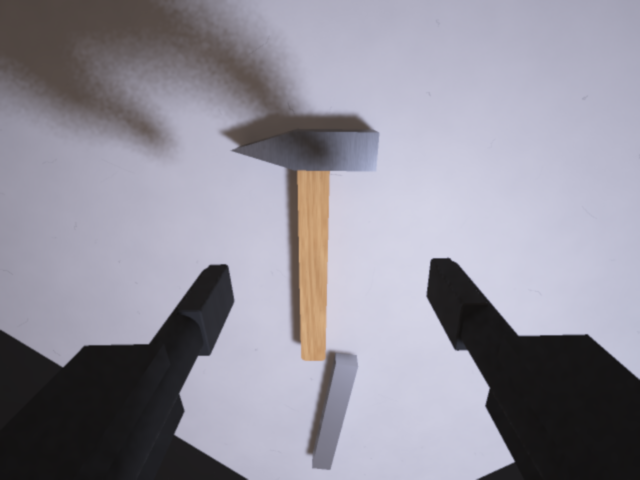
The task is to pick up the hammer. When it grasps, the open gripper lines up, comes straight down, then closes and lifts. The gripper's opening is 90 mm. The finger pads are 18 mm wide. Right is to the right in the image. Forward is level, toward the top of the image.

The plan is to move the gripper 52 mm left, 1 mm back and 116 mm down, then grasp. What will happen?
A finger hits the hammer on the way in.

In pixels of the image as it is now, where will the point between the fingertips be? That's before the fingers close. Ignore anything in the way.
(262, 206)

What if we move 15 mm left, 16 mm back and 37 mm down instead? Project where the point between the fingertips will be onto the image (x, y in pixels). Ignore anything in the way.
(302, 270)

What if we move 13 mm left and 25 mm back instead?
(301, 324)
